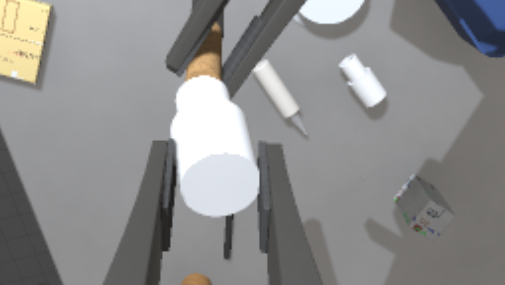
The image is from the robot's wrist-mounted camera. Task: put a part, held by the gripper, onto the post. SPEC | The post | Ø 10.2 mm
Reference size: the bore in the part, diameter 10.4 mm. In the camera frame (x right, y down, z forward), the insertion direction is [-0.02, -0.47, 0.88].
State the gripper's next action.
Swing the part's tail end 8° to the left and 8° toward the viewer, pivoting on its leading end. Then push it straight on.
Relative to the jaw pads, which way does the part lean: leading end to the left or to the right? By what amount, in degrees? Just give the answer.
8° left
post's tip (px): [203, 86]
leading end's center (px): [202, 99]
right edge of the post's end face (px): [221, 88]
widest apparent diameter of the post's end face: 37 px
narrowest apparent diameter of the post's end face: 34 px
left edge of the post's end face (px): [184, 85]
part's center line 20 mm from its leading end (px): [211, 142]
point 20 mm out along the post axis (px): [201, 118]
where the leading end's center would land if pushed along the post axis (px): [203, 86]
